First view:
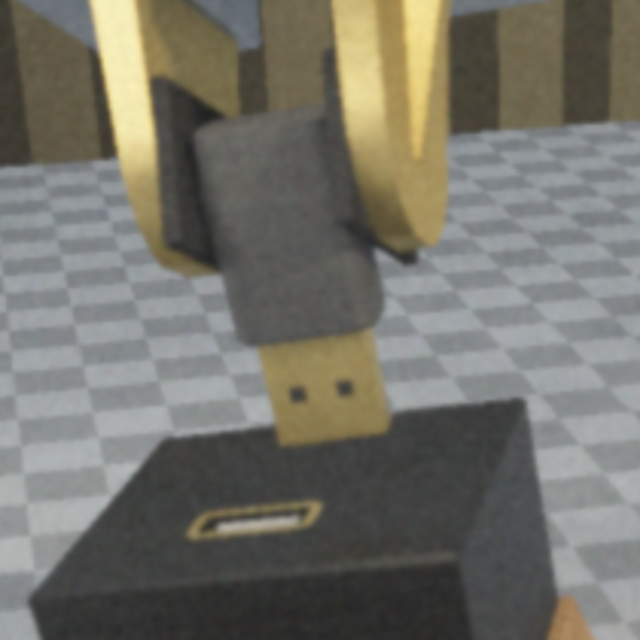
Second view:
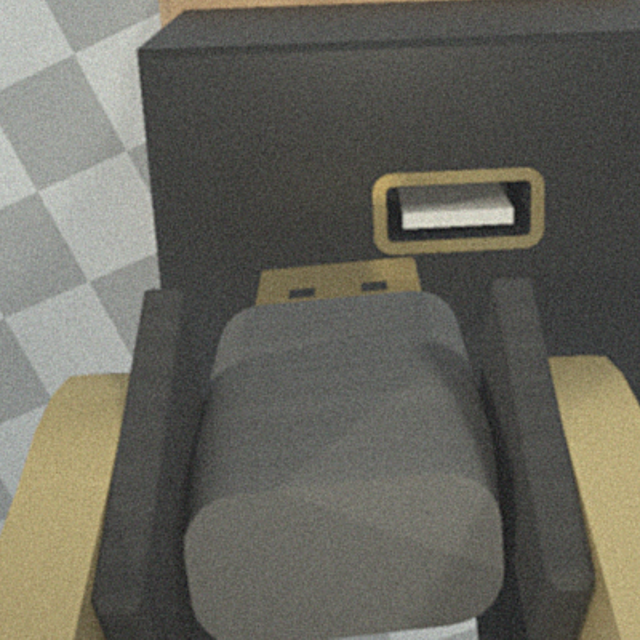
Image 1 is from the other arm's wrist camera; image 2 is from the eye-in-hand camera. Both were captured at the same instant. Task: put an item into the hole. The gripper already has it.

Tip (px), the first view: [336, 433]
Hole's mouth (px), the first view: [254, 520]
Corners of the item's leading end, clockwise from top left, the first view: [288, 432], [392, 419], [385, 434], [279, 447]
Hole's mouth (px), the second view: [459, 211]
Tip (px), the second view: [340, 289]
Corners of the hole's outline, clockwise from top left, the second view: [385, 186], [531, 179], [531, 235], [387, 242]
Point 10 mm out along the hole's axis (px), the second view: [475, 252]
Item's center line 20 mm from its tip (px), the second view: [343, 415]
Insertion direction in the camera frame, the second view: [-0.07, -0.26, 0.96]
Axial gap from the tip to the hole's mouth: 7.8 mm
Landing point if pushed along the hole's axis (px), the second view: [339, 254]
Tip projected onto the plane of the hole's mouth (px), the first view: [350, 499]

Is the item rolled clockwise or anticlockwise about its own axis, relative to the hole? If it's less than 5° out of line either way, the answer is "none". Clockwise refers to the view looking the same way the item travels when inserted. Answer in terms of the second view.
none

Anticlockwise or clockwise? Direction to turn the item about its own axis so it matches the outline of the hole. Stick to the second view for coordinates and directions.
Clockwise

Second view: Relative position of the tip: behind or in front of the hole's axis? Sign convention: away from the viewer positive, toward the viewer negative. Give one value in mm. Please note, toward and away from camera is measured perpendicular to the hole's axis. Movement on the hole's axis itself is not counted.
1.7

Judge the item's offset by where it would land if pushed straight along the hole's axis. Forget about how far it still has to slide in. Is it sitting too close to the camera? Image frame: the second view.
No

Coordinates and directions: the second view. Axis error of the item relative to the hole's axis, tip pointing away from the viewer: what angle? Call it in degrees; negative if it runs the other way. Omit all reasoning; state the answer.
0.9

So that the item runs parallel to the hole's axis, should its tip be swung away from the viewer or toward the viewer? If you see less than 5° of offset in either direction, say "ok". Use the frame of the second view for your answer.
ok

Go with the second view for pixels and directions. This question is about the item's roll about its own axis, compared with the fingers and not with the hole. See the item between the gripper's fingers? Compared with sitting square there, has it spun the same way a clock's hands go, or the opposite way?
It has spun the opposite way to a clock's hands, by 3.9°.

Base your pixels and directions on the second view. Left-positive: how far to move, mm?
-10.9 mm

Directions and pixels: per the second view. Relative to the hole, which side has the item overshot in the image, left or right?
Left
